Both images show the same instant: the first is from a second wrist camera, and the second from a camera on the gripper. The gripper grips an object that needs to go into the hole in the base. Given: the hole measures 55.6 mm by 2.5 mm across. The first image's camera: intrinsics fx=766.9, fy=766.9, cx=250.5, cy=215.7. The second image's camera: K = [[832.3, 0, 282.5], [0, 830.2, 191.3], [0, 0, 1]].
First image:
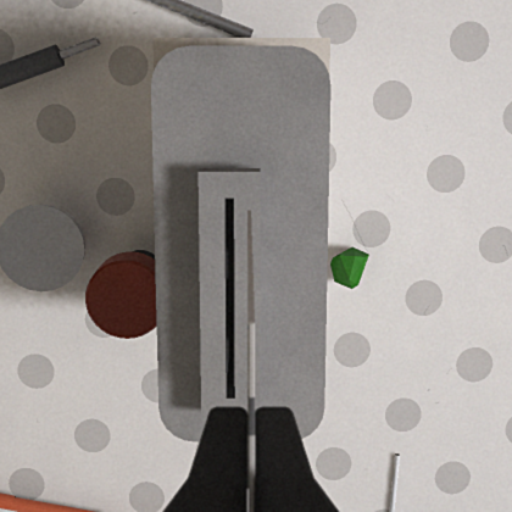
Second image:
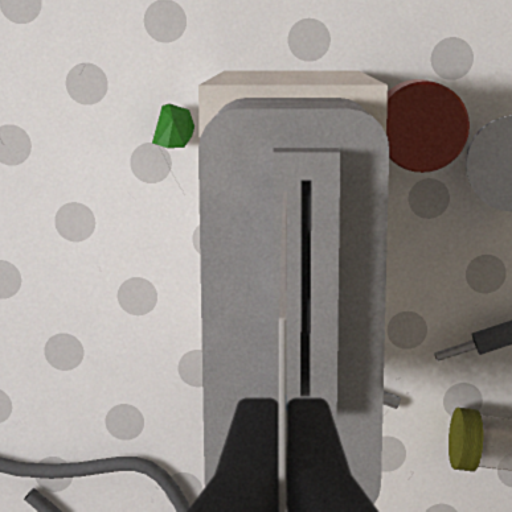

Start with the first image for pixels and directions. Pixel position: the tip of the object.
[249, 315]
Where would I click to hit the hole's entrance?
[229, 300]
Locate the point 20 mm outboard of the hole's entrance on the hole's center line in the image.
[228, 325]
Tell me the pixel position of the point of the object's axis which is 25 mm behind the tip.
[249, 350]
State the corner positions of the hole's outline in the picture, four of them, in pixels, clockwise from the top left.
[224, 198], [234, 198], [235, 398], [225, 398]
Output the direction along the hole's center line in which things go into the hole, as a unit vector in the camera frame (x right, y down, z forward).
[-0.01, -0.19, 0.98]
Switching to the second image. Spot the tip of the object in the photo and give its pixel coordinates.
[284, 305]
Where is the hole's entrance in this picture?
[305, 291]
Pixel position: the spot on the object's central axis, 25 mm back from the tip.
[284, 344]
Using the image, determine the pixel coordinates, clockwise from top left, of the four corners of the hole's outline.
[301, 180], [311, 180], [310, 396], [300, 396]
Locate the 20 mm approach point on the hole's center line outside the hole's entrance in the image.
[307, 318]
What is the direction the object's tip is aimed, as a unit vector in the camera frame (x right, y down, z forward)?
[0.01, -0.19, 0.98]
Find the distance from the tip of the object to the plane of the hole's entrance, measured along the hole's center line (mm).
12
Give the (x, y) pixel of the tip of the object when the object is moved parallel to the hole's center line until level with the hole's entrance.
[284, 290]
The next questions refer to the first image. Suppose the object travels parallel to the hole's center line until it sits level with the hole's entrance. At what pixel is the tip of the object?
[249, 301]
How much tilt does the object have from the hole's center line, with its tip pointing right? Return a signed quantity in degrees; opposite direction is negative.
0
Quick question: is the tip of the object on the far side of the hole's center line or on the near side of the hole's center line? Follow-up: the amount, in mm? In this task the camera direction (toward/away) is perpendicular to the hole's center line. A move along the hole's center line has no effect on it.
0 mm
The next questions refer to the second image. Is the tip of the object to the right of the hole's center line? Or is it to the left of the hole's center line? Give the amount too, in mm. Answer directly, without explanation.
5 mm left
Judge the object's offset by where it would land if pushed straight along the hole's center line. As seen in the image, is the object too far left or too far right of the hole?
Too far left
